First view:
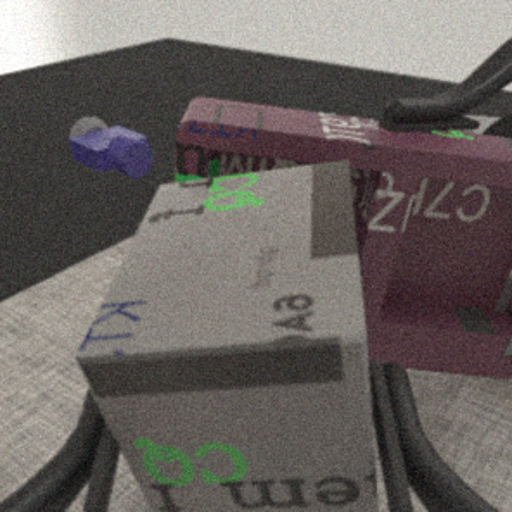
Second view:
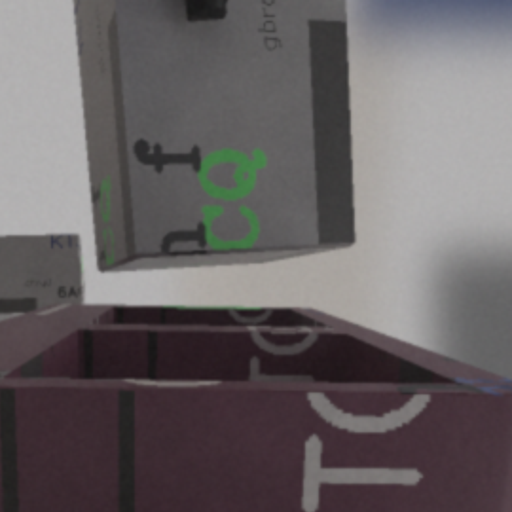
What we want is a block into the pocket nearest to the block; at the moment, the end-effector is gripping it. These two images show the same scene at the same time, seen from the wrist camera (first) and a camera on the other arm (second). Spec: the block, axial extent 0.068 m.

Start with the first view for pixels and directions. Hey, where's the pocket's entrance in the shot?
(282,241)

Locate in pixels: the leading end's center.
(267,253)

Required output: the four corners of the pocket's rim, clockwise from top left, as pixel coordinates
(206,149), (382,171), (345,318), (195,301)

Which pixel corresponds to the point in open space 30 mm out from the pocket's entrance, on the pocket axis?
(285,293)

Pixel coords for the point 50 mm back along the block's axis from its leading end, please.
(250,380)

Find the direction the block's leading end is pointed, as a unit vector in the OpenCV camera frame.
[0.08, -0.64, 0.77]

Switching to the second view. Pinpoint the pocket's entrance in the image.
(205,315)

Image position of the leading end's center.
(213,261)

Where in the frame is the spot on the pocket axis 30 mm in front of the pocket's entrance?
(208,178)

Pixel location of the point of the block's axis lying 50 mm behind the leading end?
(197,33)

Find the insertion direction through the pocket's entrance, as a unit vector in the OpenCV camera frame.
[-0.02, 0.98, 0.18]

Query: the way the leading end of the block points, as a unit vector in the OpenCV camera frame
[0.07, 0.99, 0.13]

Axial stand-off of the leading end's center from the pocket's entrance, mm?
12.2 mm

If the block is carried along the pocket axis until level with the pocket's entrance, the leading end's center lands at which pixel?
(211,313)

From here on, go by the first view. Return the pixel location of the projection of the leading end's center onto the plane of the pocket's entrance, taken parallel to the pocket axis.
(267,234)

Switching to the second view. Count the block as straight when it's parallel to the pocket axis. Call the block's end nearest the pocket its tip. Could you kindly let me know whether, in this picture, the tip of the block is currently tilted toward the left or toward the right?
The tip is tilted toward the right.

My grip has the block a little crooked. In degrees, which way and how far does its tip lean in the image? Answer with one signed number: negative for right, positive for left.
-5°

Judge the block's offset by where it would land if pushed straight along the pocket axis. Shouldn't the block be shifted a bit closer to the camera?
Yes

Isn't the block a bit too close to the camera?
No

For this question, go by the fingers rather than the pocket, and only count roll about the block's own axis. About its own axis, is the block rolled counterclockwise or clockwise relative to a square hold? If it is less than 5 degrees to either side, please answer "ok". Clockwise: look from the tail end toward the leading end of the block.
counterclockwise

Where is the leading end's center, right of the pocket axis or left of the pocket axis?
right

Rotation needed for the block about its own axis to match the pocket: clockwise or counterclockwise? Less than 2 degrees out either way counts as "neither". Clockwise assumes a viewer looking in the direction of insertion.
clockwise

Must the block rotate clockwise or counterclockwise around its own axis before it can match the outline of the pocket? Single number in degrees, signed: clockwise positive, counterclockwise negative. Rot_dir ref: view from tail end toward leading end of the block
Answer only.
17

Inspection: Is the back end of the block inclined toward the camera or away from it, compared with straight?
The back end is inclined 3° away from the camera.

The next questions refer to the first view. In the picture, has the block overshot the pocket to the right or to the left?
It has overshot to the left.

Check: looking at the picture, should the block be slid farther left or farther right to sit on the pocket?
Farther right
